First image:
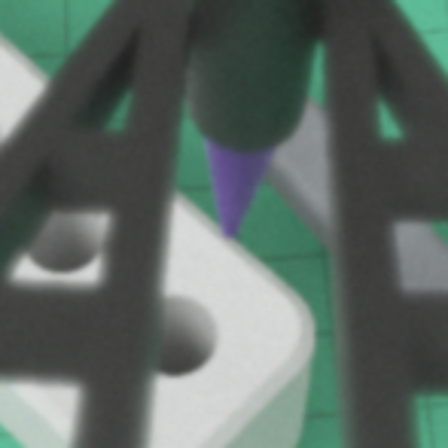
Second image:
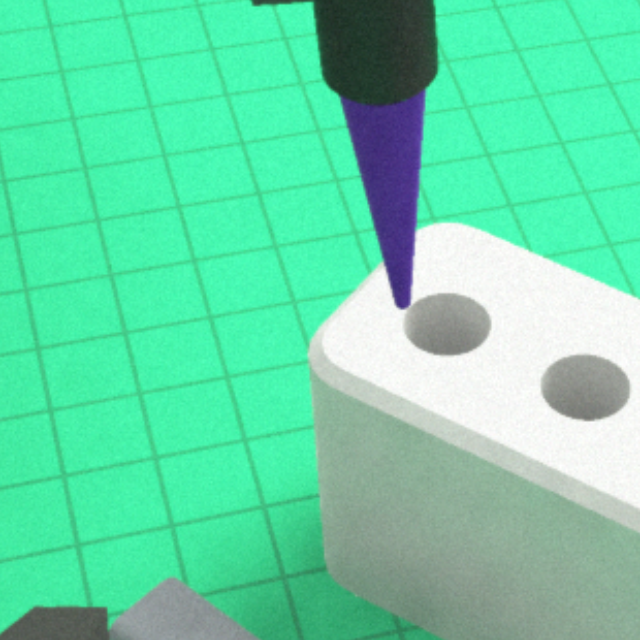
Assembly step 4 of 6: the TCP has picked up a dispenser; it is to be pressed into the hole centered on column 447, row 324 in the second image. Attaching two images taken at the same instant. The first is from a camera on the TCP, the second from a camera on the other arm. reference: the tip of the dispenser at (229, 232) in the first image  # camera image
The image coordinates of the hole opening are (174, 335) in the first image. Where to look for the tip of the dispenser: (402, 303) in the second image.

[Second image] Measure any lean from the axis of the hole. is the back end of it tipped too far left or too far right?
left

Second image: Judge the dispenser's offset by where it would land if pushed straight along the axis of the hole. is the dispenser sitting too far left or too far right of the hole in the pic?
too far left

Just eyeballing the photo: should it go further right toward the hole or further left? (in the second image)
It should go further right.

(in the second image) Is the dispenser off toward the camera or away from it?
toward

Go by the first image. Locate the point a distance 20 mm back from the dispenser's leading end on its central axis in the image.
(240, 146)

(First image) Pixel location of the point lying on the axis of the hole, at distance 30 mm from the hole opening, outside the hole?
(162, 225)

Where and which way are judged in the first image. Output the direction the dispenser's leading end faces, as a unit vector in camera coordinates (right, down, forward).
[-0.08, 0.58, 0.81]

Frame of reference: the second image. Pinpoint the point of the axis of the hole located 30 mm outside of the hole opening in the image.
(447, 100)

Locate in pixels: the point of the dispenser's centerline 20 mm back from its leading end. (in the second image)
(387, 147)

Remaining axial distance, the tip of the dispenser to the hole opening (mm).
11.3 mm

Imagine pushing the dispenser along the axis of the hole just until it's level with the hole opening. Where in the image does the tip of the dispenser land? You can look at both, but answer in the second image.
(404, 381)

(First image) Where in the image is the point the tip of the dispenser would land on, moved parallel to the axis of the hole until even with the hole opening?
(229, 272)
